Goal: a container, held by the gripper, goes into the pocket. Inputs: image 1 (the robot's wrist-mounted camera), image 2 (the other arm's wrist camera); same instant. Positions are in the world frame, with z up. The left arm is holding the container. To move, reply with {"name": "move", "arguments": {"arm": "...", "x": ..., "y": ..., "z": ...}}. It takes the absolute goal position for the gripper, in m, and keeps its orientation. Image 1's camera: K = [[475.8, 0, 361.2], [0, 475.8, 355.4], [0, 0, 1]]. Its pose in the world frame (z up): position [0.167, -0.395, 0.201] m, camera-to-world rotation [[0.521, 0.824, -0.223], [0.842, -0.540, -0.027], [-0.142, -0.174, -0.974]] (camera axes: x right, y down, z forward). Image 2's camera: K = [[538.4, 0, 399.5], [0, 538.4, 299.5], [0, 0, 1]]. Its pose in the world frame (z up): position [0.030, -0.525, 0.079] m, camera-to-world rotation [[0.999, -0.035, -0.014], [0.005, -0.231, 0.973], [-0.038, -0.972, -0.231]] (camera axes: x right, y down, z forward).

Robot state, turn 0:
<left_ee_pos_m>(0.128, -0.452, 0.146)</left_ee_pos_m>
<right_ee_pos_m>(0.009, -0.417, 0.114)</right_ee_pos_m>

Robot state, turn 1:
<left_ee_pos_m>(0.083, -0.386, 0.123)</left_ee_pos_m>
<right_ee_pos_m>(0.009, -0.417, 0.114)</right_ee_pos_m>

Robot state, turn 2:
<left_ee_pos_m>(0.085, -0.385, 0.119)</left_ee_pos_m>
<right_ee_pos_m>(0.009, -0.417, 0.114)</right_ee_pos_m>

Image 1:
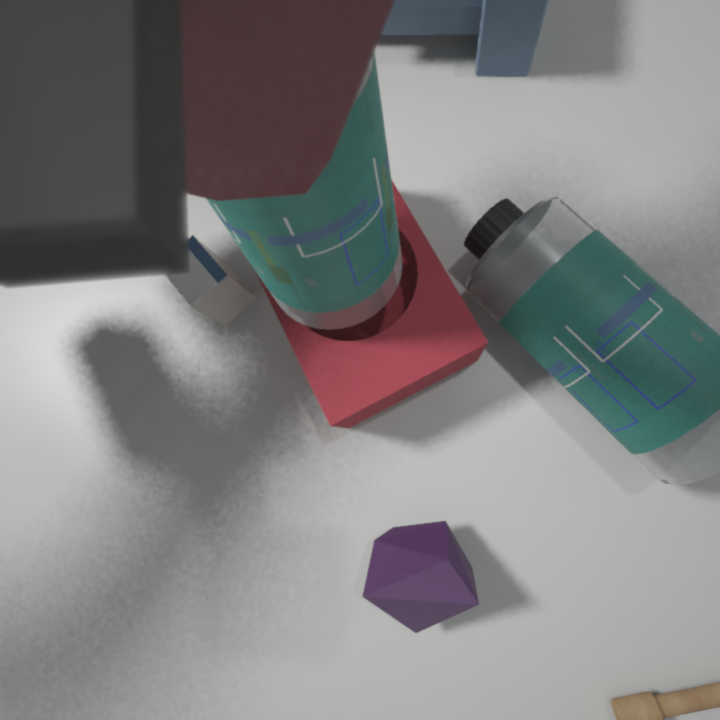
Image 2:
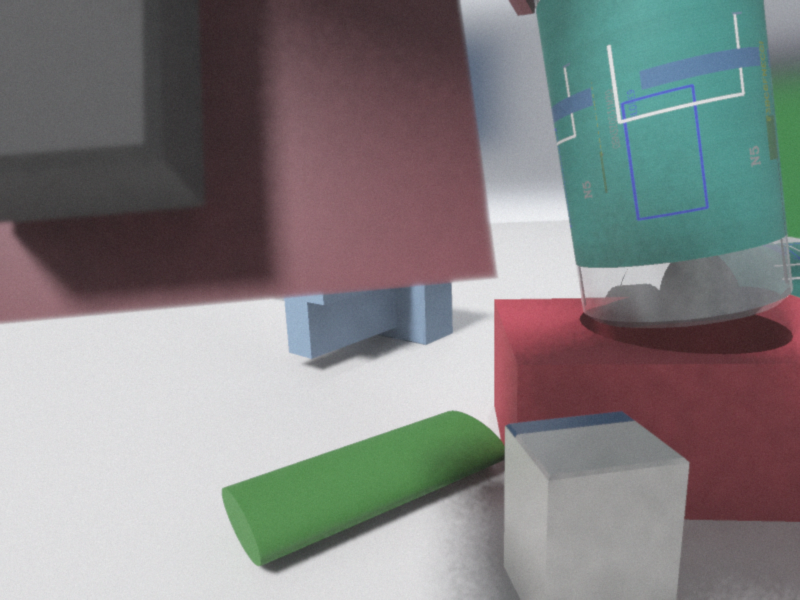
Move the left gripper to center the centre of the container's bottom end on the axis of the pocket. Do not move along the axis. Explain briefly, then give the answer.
Now at (0.085, -0.385, 0.119)
Move by (0.002, 0.004, 0.000)
x: 0.085 + 0.002 = 0.087
y: -0.385 + 0.004 = -0.381
z: 0.119 + 0.000 = 0.119
Final answer: {"name": "move", "arguments": {"arm": "left", "x": 0.087, "y": -0.381, "z": 0.119}}

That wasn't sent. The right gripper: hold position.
{"name": "move", "arguments": {"arm": "right", "x": 0.009, "y": -0.417, "z": 0.114}}
